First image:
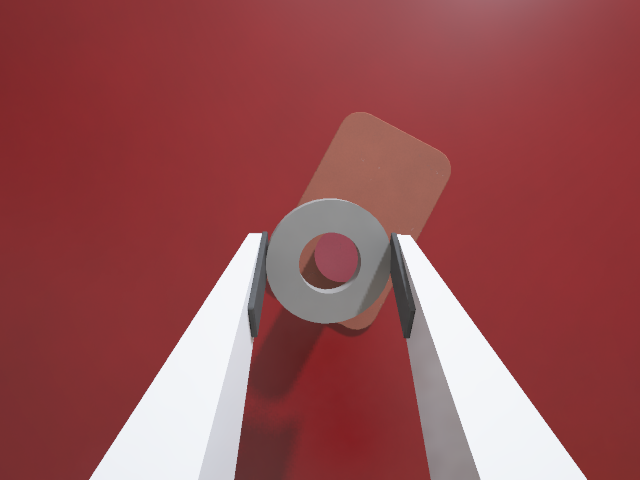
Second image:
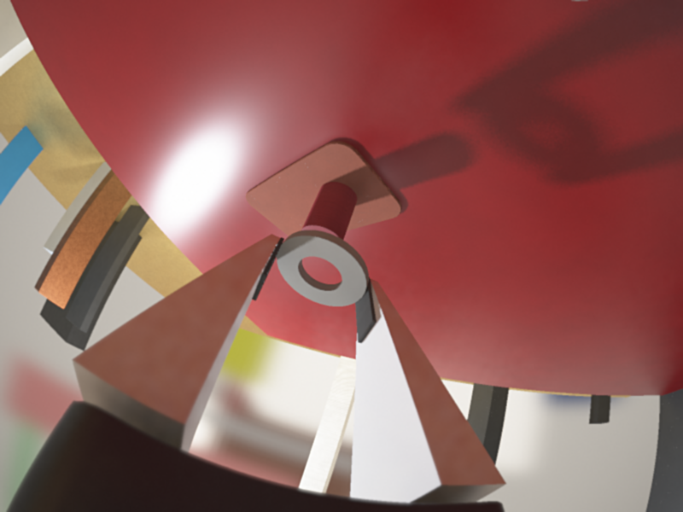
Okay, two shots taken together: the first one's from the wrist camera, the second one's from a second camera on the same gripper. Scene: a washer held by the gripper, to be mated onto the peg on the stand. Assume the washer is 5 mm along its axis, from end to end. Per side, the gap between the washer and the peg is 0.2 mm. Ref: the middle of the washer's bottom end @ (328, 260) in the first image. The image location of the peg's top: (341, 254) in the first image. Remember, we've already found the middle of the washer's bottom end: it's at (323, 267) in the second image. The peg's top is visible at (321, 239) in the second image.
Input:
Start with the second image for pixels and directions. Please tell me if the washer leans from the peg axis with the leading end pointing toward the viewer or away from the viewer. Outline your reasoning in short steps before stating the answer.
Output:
Leading end at (323, 267)
10 mm back along its center line: (315, 281)
If it were straight, that would be at (317, 285)
The difference has a component of 2.0 px toward the viewer
At about 0.79 px/mm, that's 2.0 / 0.79 = 2.5 mm
Its back end leans asin(2.5 / 10) = 14° that way, so its leading end points away from the viewer
Answer: away
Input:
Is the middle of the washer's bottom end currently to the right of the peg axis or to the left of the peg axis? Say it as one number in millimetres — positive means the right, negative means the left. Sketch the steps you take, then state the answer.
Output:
Leading end at (323, 267), peg at (321, 239)
Gap along the axis ≈ 15.8 mm
Pushed straight on, it lands at (332, 242)
Its miss has a component of 12.0 px to the right
Scale that way ≈ 1.89 px/mm
Offset = 12.0 / 1.89 = 6.3 mm
Answer: 6.3
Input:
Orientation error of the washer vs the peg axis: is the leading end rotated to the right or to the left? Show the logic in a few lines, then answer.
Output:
Leading end at (323, 267)
10 mm back along its center line: (315, 281)
If it were straight, that would be at (317, 285)
The difference has a component of 2.4 px to the left
At about 2.06 px/mm, that's 2.4 / 2.06 = 1.2 mm
Its back end leans asin(1.2 / 10) = 7° that way, so its leading end points to the right
Answer: right
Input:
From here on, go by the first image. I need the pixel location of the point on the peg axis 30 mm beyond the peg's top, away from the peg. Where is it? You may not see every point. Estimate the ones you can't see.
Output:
(346, 255)
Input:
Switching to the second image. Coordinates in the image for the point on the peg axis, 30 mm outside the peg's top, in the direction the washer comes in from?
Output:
(301, 288)
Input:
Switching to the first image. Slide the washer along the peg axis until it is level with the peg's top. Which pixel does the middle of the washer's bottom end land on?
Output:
(327, 259)
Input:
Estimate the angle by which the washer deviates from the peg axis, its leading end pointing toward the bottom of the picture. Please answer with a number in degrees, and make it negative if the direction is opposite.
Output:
-14
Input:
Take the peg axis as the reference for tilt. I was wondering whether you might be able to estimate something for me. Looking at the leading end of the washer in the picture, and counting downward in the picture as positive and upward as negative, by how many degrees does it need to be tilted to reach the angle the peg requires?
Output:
+14°
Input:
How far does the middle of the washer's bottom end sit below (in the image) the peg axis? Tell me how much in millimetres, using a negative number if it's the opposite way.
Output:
1.9
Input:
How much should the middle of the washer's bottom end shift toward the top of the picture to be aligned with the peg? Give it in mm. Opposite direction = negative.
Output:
1.9
